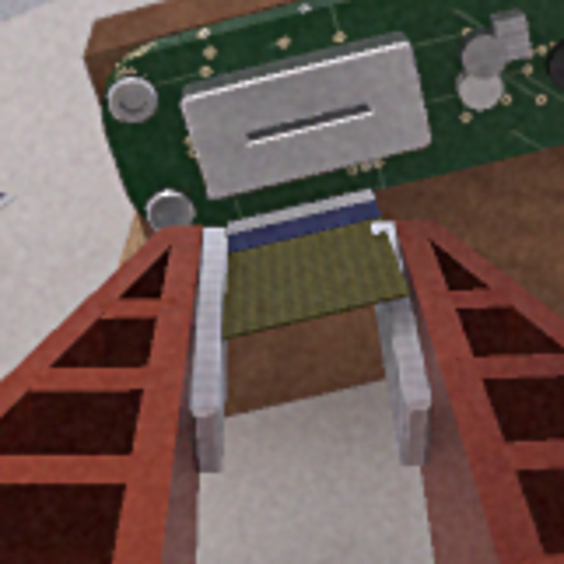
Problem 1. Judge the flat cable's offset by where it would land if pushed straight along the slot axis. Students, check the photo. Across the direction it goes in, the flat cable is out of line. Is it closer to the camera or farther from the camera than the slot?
Closer
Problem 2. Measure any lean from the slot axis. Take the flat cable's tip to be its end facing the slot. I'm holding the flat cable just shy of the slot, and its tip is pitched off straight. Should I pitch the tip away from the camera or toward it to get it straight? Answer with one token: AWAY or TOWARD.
TOWARD
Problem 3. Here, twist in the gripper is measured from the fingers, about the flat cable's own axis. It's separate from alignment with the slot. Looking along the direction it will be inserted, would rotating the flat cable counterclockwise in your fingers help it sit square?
No
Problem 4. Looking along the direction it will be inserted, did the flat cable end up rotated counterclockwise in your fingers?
Yes
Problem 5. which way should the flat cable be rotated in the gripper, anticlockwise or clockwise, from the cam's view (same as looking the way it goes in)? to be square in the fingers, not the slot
clockwise
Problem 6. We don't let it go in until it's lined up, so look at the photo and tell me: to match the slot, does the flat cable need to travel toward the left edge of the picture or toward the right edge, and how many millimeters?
Toward the right edge, 2.9 mm
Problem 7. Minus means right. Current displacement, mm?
2.9 mm
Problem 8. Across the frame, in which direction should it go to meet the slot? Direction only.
right
